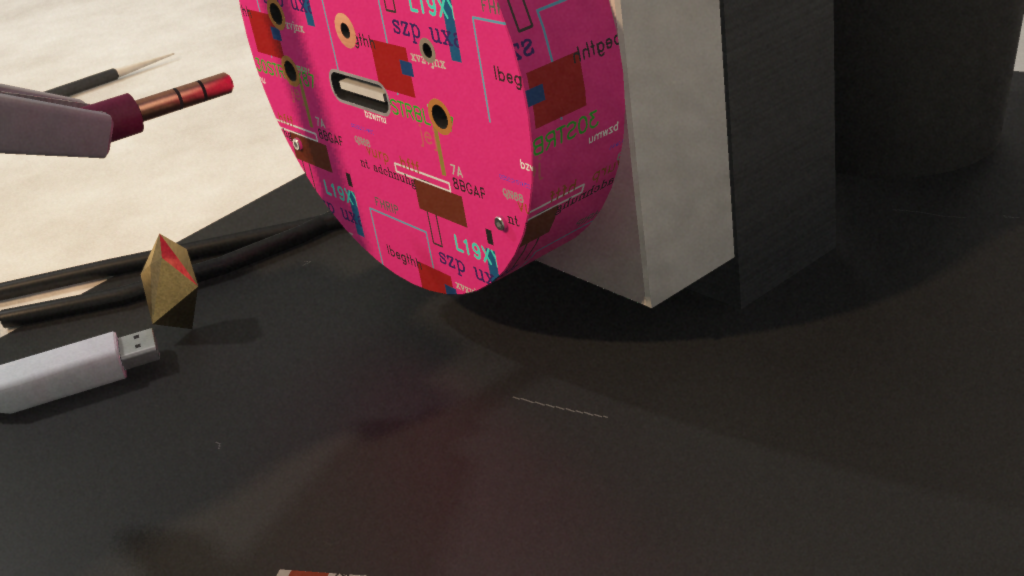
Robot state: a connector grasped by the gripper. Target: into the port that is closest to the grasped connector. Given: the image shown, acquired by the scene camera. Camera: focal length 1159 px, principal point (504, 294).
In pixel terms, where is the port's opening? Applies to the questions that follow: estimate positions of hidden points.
(290, 71)

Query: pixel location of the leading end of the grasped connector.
(230, 81)

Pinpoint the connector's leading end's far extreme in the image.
(227, 82)

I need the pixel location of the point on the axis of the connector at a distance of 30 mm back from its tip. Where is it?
(134, 112)

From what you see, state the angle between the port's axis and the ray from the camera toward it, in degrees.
64°

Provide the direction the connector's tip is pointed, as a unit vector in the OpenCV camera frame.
[0.78, -0.38, 0.50]

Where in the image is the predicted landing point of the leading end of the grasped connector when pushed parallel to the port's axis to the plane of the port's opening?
(287, 60)

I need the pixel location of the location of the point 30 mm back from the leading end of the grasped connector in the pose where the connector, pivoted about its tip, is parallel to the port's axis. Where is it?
(136, 116)

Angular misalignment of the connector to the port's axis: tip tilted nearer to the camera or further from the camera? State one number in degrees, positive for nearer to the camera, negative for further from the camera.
+1

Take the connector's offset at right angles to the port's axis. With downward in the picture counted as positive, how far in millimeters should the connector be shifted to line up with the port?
+3.3 mm

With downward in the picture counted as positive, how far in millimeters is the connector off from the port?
-3.3 mm

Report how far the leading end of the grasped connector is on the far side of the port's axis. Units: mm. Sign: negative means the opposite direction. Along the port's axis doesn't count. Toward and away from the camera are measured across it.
-0.9

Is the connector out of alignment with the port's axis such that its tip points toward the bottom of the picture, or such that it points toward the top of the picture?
Down

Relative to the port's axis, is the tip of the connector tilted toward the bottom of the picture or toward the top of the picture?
Down
